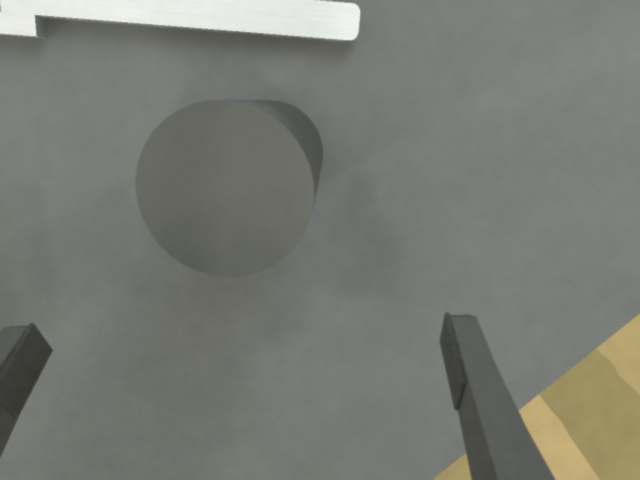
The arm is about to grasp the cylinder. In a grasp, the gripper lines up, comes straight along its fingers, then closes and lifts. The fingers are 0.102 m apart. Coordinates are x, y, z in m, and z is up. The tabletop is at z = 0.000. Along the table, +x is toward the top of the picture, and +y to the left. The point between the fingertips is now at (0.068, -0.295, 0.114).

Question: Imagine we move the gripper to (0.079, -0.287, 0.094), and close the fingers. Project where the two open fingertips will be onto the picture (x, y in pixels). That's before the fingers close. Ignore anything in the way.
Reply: (50, 269) and (400, 258)

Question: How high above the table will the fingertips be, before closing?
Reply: 0.094 m

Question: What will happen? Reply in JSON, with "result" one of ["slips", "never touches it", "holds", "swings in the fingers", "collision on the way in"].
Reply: {"result": "slips"}

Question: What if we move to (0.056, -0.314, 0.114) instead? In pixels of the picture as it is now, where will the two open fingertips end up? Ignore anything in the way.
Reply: (123, 376) and (514, 368)

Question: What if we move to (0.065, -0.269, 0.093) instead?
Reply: (2, 308) and (337, 299)

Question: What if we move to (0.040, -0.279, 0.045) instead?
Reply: (114, 316) and (359, 310)

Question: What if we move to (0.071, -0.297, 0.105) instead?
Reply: (71, 310) and (445, 301)

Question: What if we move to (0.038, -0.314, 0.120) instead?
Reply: (120, 450) and (516, 445)

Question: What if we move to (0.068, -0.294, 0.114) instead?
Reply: (42, 336) and (439, 327)
